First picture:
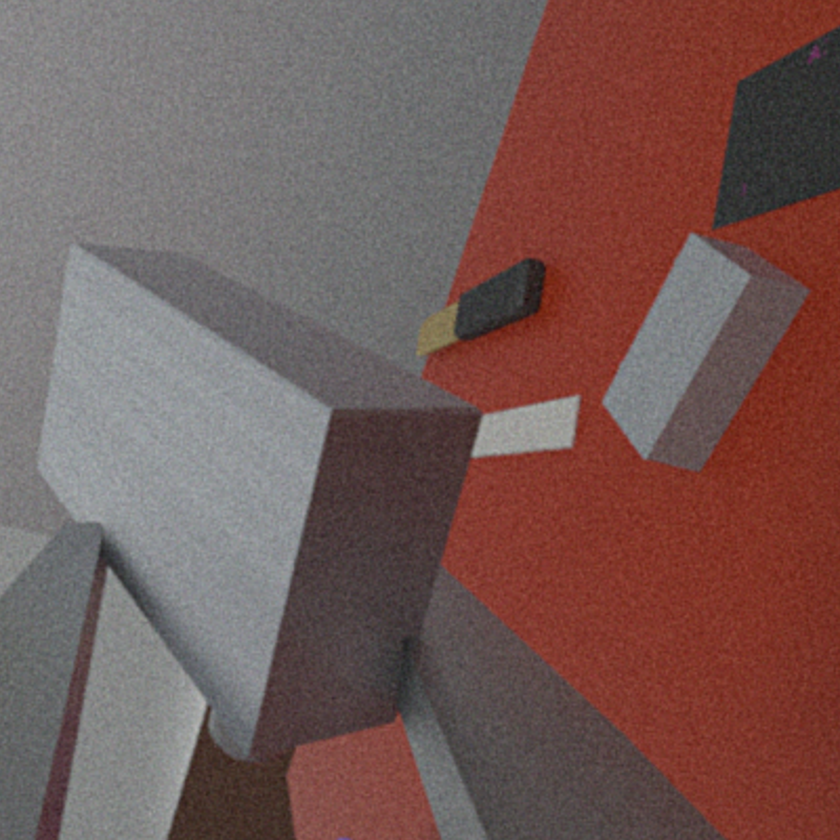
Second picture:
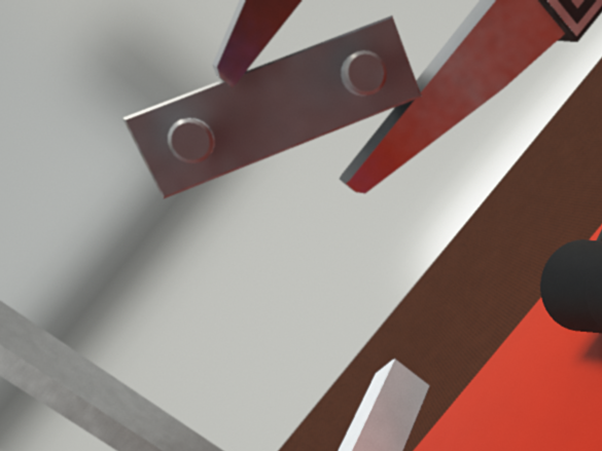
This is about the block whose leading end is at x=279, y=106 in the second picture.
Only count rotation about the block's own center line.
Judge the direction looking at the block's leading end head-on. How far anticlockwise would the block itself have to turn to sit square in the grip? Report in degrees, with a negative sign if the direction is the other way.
28
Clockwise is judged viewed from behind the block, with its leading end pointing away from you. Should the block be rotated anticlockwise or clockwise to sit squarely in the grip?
Clockwise
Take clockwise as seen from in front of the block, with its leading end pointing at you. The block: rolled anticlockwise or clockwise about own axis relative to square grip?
Clockwise
